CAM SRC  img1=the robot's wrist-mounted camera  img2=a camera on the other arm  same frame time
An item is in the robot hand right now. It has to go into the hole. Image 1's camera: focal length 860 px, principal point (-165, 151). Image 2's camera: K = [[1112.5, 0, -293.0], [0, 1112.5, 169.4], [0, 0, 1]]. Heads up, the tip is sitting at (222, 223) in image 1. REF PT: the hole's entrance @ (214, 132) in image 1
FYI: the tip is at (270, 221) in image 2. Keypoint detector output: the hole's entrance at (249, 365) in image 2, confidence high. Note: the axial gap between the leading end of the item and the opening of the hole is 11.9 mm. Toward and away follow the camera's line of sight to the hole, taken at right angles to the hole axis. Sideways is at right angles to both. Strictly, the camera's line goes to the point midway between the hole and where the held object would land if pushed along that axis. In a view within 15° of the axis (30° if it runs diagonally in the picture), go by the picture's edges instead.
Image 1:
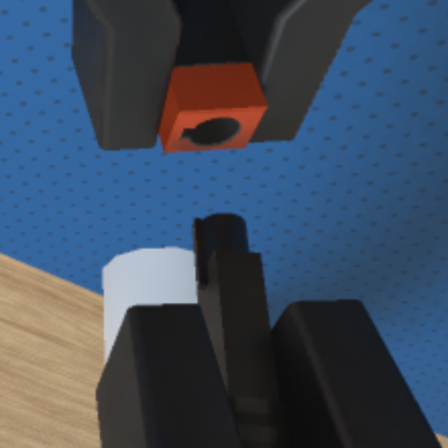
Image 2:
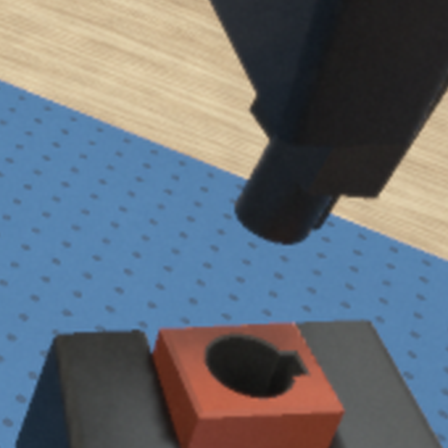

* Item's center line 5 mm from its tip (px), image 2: (297, 173)
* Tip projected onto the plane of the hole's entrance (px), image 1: (201, 152)
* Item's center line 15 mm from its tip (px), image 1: (232, 324)
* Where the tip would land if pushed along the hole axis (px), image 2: (235, 322)
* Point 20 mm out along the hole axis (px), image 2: (317, 182)
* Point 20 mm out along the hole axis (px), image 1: (255, 259)
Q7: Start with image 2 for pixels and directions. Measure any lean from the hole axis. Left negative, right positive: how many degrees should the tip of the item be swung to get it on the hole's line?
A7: 8°
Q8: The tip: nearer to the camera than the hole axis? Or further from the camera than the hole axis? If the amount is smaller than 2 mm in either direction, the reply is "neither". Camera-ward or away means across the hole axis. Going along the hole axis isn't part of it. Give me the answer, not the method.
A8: Further
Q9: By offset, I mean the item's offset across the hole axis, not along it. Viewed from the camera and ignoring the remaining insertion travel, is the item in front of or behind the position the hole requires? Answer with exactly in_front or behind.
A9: behind
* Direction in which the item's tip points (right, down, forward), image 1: [0.16, -0.82, 0.55]
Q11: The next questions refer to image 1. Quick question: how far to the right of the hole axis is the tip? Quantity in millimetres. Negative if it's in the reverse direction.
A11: -2.5
